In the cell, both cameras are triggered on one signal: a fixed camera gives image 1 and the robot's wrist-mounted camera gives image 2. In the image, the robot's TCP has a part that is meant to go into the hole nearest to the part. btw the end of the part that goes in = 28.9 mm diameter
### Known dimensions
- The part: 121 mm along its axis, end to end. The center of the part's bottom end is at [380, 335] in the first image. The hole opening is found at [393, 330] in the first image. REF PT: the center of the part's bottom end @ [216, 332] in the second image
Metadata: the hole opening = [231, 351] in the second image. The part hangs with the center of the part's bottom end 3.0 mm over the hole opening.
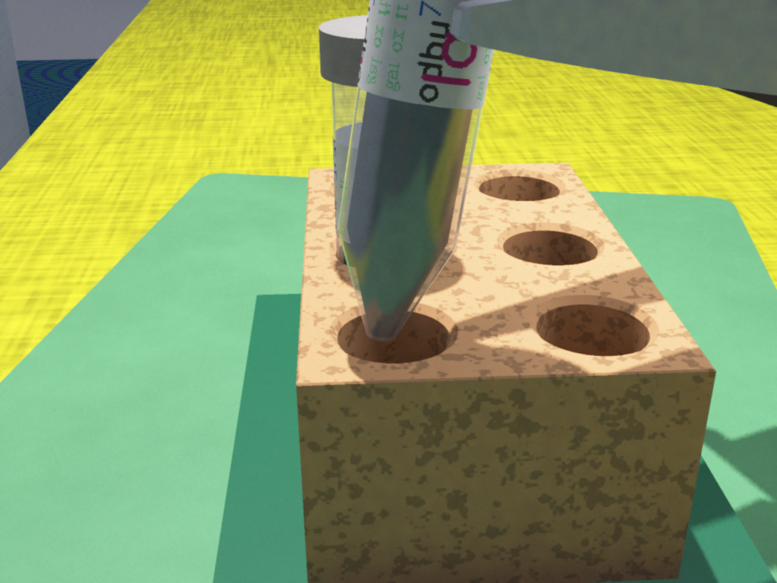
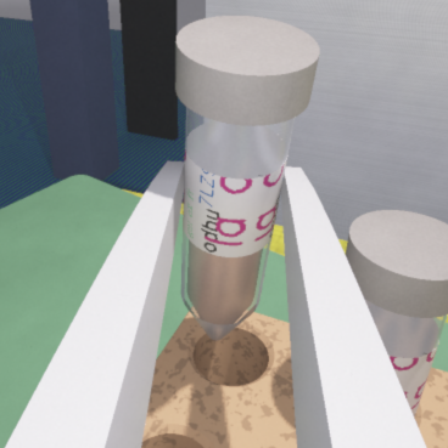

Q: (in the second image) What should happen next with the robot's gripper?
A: Swing the part's rear end 3° left and 11° to the far side, pivoting on its tip. Move the part 6 mm right and 6 mm to the near side. Then push it straight in.
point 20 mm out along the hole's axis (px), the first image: [393, 260]
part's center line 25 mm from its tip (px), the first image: [396, 240]
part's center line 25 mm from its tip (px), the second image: [220, 292]
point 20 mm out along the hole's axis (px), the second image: [233, 311]
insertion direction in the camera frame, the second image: [-0.02, 0.89, 0.46]
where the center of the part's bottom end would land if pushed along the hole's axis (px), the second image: [215, 337]
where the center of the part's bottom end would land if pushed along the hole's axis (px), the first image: [380, 345]
